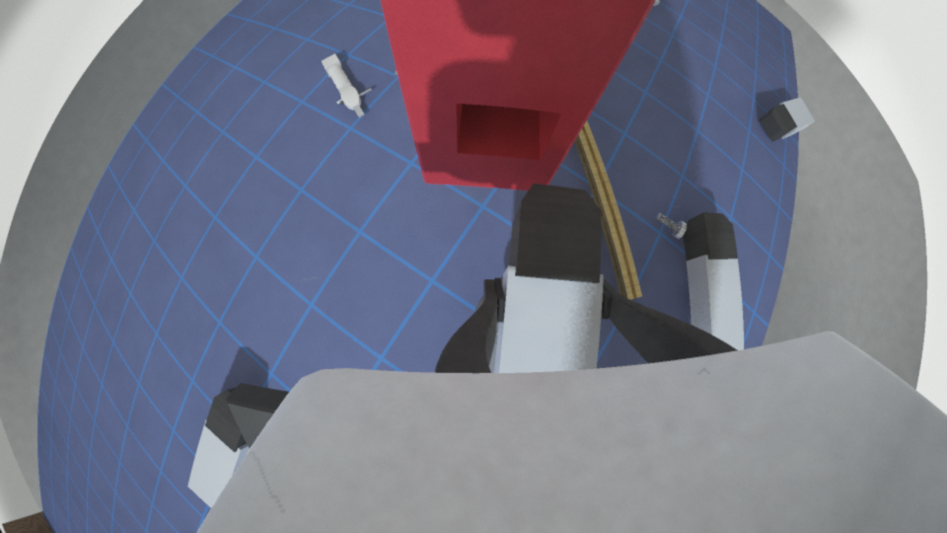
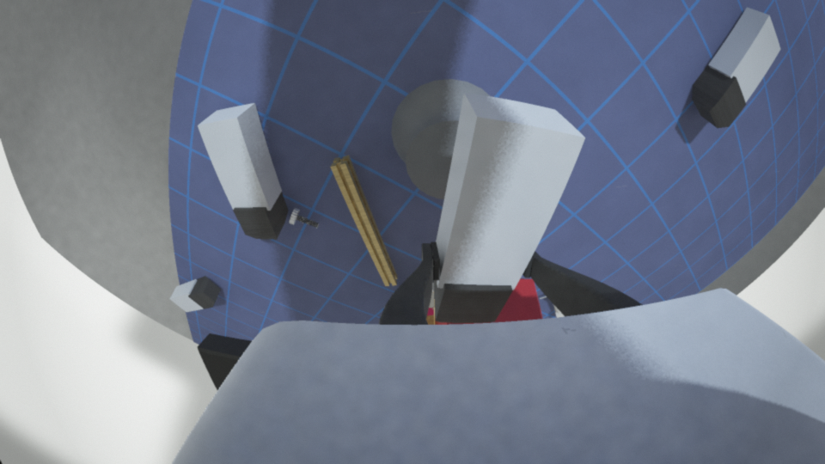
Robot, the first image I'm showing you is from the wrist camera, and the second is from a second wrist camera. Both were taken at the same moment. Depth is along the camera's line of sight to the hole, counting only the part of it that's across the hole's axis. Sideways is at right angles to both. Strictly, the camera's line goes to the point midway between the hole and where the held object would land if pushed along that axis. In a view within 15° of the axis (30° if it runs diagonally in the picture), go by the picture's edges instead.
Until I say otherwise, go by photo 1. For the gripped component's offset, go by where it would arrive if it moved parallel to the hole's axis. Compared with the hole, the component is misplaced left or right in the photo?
Right

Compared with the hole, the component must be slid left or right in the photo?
Left

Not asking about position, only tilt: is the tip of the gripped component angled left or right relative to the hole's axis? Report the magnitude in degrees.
right, 2 deg

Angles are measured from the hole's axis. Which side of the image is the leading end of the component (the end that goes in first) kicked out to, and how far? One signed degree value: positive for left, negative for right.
-2°

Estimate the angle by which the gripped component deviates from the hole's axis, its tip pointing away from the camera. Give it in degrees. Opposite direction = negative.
-1

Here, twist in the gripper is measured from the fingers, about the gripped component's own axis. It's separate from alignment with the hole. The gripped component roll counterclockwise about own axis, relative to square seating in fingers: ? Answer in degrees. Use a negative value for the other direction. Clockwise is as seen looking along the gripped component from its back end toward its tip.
0

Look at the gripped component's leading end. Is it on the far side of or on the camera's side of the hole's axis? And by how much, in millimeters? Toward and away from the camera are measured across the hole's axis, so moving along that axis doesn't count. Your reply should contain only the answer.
far side, 20.4 mm

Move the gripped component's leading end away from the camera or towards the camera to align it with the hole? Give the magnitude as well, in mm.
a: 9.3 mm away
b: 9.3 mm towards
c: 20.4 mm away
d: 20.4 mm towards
d

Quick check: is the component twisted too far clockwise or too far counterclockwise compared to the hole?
counterclockwise

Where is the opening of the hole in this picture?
[503, 134]

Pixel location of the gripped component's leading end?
[553, 195]

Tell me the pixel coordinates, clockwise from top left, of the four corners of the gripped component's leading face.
[533, 183], [585, 189], [571, 206], [525, 200]

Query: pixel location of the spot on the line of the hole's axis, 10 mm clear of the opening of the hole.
[502, 161]

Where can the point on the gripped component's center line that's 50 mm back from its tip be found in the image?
[545, 336]

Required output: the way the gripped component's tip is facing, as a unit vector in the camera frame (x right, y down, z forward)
[0.09, -0.98, 0.15]

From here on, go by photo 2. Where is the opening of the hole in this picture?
[496, 349]

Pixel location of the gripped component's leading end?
[458, 306]

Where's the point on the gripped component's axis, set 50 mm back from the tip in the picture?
[486, 230]

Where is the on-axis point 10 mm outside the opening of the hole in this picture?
[502, 340]

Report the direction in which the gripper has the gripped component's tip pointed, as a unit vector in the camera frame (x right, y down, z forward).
[-0.09, 0.74, 0.67]

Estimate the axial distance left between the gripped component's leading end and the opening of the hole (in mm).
13.0 mm

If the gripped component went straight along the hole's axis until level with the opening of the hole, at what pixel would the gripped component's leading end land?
[454, 319]

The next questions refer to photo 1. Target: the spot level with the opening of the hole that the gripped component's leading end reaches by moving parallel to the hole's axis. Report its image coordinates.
[553, 163]

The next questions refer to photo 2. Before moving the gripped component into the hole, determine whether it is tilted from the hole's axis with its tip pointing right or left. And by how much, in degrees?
left, 1 deg

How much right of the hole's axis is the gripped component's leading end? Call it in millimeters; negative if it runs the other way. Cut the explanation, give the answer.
-26.3

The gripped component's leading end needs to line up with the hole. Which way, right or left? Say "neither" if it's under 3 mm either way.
right
